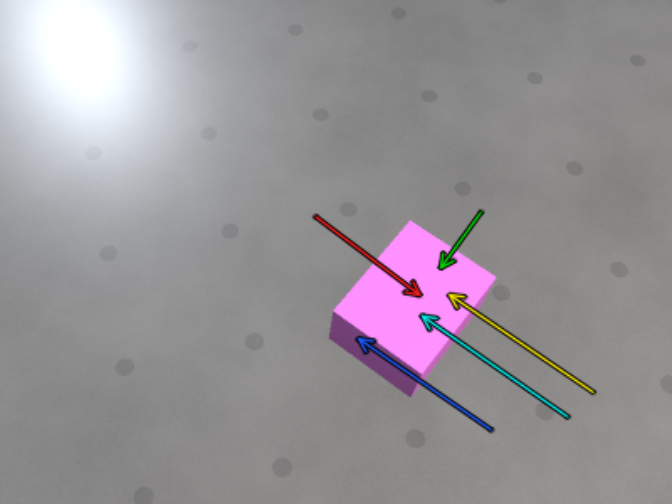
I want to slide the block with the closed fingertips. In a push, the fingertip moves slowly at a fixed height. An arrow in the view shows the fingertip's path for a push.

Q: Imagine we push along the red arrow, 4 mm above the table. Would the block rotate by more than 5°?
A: Yes
